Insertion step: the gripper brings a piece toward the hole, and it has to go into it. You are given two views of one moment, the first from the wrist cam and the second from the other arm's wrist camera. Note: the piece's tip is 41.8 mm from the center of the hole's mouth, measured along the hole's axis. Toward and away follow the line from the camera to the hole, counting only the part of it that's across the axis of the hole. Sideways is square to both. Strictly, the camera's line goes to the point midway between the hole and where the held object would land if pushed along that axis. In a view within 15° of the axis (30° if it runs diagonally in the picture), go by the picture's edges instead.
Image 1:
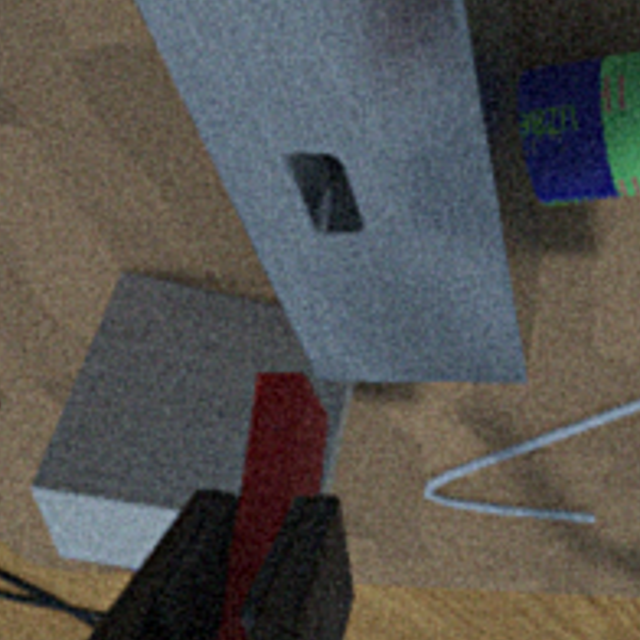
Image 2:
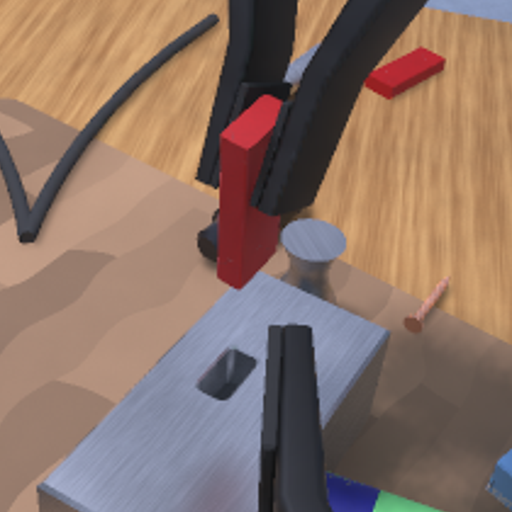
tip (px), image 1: [294, 396]
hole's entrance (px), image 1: [326, 197]
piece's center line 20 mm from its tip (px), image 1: [279, 519]
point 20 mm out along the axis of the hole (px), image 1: [302, 282]
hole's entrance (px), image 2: [228, 372]
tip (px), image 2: [247, 263]
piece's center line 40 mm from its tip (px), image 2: [255, 138]
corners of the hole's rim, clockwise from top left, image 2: [231, 345], [260, 359], [224, 401], [194, 386]
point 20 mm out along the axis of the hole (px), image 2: [233, 319]
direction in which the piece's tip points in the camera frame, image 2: [-0.10, 0.62, 0.78]
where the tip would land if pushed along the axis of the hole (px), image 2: [234, 381]
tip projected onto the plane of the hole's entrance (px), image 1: [345, 205]
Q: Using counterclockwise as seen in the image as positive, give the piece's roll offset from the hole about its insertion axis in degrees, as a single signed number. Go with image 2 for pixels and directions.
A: -4
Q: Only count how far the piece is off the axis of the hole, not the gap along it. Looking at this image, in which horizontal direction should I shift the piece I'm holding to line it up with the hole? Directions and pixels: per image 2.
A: To the left.
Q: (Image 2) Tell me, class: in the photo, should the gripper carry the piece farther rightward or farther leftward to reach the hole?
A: It should carry it farther leftward.
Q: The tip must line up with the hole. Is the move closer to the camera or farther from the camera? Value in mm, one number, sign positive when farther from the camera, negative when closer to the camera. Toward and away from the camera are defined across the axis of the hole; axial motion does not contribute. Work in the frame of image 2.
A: 2.9
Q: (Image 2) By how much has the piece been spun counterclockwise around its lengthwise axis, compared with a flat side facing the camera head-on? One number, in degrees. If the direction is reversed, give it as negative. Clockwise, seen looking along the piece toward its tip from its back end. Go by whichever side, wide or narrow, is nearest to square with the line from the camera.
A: -32
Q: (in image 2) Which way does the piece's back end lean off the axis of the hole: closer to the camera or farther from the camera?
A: closer
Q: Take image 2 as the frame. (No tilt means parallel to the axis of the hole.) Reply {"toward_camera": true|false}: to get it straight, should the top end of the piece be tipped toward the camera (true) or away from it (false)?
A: {"toward_camera": false}
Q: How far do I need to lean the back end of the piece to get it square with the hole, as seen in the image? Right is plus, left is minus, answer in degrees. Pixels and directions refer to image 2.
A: 2°
